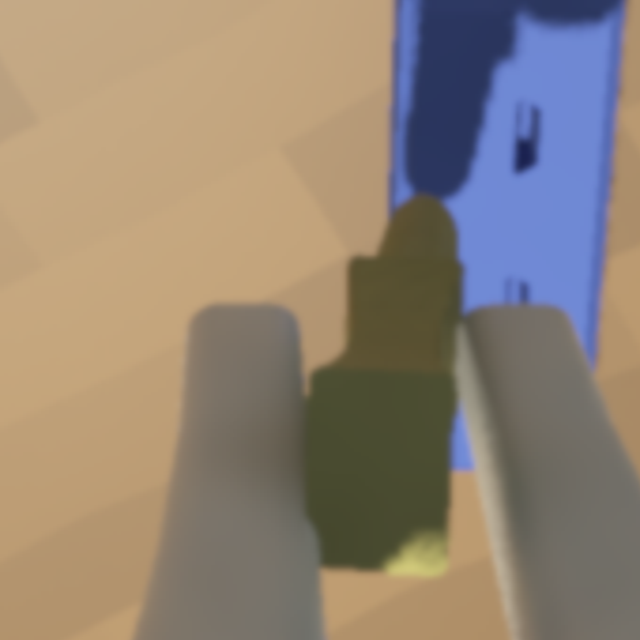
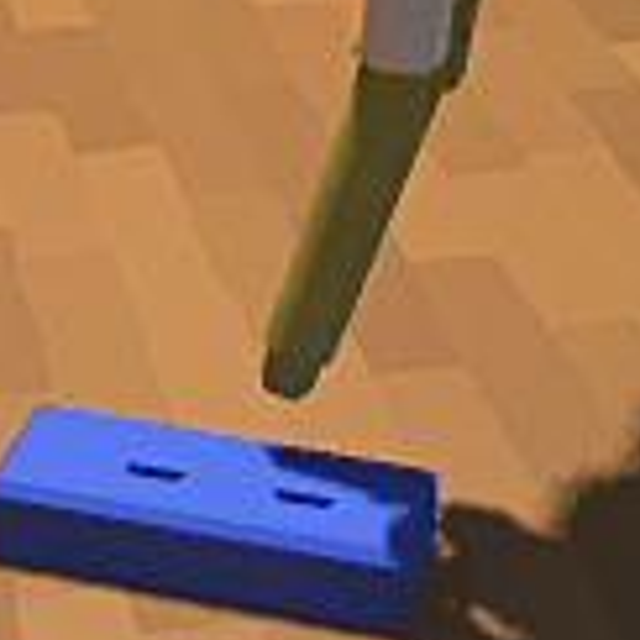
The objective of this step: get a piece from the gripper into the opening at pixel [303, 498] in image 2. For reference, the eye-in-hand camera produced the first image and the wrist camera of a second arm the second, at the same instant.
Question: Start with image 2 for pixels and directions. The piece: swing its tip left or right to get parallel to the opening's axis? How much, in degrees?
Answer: 17 degrees right
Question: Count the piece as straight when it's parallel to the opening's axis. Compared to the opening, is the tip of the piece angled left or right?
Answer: Left.
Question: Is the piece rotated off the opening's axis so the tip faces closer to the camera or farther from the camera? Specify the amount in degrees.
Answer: 4 degrees closer
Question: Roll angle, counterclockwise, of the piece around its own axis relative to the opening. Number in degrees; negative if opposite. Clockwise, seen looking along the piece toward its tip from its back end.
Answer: -1
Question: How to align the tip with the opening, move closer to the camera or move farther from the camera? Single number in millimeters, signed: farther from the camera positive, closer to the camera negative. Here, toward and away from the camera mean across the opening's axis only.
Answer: -9.2
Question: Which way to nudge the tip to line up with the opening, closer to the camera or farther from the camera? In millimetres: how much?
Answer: 9.2 mm closer
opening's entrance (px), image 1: (527, 137)
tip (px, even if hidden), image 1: (423, 230)
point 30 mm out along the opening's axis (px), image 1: (586, 323)
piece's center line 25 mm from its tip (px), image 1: (410, 300)
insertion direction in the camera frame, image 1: [0.00, -0.51, 0.86]
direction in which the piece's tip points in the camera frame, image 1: [0.13, -0.26, 0.96]
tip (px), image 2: (279, 394)
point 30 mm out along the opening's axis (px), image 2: (316, 222)
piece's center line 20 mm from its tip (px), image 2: (347, 217)
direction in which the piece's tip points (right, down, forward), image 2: [-0.29, 0.79, 0.54]
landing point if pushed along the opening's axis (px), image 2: (277, 445)
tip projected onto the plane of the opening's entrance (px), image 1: (417, 196)
